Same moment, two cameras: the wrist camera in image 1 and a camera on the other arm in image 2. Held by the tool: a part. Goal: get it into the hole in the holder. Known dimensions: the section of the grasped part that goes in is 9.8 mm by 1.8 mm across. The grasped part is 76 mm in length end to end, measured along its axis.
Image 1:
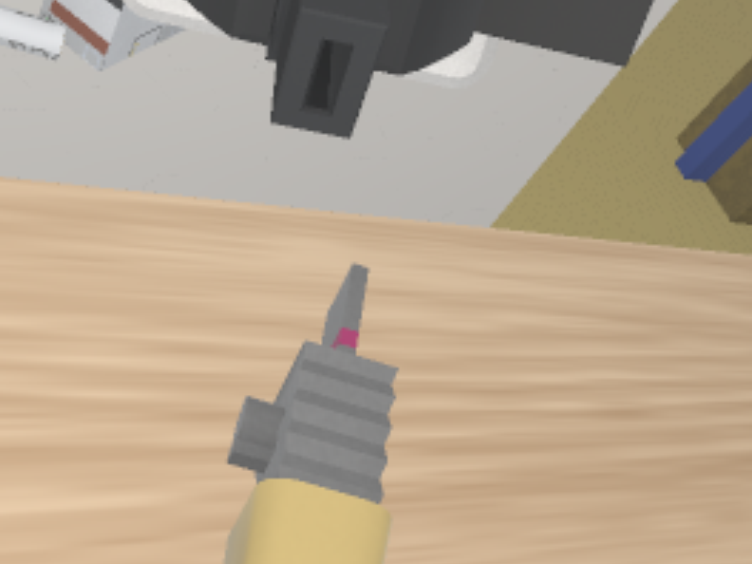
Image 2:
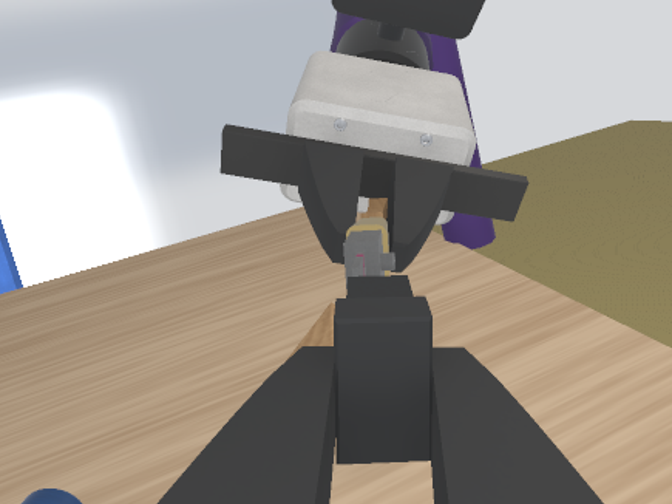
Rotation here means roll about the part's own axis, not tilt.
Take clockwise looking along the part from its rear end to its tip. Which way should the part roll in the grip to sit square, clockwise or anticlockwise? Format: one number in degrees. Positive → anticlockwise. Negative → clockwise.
14
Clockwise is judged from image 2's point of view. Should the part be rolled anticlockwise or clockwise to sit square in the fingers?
clockwise
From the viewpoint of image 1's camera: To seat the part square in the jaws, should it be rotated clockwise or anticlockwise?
anticlockwise
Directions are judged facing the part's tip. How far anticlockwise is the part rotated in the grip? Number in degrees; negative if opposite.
14
